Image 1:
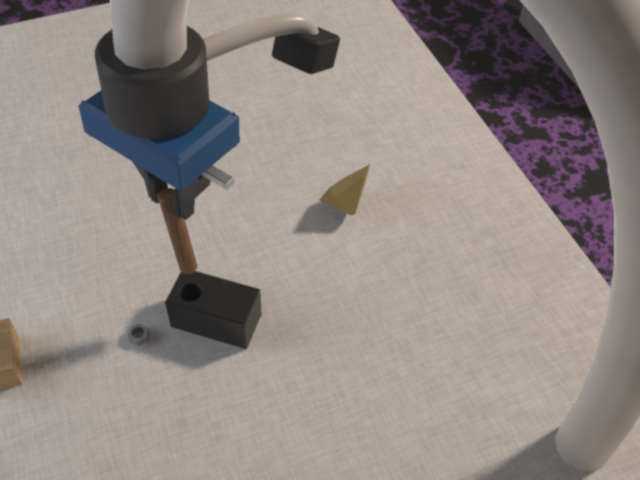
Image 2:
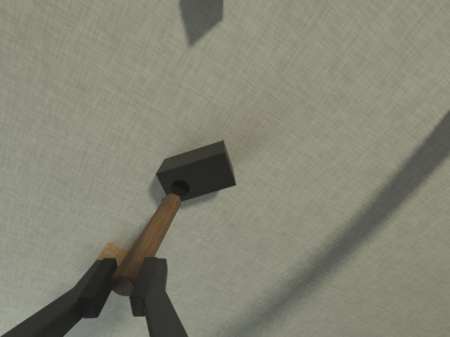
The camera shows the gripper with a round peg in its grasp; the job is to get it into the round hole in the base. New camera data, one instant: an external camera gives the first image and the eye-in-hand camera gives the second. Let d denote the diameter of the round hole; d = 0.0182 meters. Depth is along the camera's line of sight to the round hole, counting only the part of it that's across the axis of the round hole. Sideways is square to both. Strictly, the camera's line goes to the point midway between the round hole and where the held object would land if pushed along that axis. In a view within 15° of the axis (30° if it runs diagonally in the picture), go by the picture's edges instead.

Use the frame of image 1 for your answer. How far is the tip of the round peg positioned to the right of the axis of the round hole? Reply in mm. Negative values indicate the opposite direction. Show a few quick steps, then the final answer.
Tip at (188, 268), round hole at (190, 292)
Gap along the axis ≈ 29.0 mm
Pushed straight in, it lands at (192, 287)
Its miss has a component of 2.7 px to the right
Scale that way ≈ 1.21 px/mm
Offset = 2.7 / 1.21 = 2.2 mm
Final answer: 2.2

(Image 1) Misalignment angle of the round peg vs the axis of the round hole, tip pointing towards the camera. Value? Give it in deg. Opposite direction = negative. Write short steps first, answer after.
If it were straight, the round peg would be seen about 36° from end-on
It's seen about 42° from end-on
Its tail end leans 42 - 36 = 6° further from the camera, so its tip points nearer to the camera
Final answer: 6

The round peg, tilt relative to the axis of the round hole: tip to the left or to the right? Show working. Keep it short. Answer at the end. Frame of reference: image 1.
Tip at (188, 268)
50 mm back along its center line: (176, 225)
If it were straight, that would be at (181, 230)
The difference has a component of 4.5 px to the left
At about 1.33 px/mm, that's 4.5 / 1.33 = 3.4 mm
Its tail end leans asin(3.4 / 50) = 4° that way, so its tip points to the right
Final answer: Right

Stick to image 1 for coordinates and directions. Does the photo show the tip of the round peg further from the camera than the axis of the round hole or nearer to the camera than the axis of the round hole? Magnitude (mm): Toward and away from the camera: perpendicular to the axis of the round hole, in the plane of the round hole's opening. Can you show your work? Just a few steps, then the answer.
Image 1: tip at (188, 268), round hole at (190, 292)
Image 2: tip at (173, 200), round hole at (180, 188)
Let g be the gap along the axis, d the offset away from image 1's camera, and s the offset to the right in image 1
s ≈ 2.2 mm
In image 1 it looks 19.4 mm out along the axis: 0.56 g + 0.83 d = 19.4
In image 2 it looks 11.6 mm out along the axis: 0.5 g - 0.32 d - 0.8 s = 11.6
Solving: g = 29.1 mm, d = 3.7 mm
Final answer: Further, 3.7 mm

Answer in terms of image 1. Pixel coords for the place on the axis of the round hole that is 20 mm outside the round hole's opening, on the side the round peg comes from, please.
(187, 278)

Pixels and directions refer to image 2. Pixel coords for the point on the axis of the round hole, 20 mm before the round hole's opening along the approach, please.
(176, 199)

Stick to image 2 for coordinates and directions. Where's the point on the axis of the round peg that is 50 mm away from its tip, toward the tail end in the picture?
(149, 240)

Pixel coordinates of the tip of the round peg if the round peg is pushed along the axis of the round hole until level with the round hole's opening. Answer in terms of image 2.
(178, 185)

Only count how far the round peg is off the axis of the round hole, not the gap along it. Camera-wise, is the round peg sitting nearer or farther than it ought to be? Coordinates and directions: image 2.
nearer

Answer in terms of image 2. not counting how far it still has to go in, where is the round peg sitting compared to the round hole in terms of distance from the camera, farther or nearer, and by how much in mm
nearer, 3.4 mm
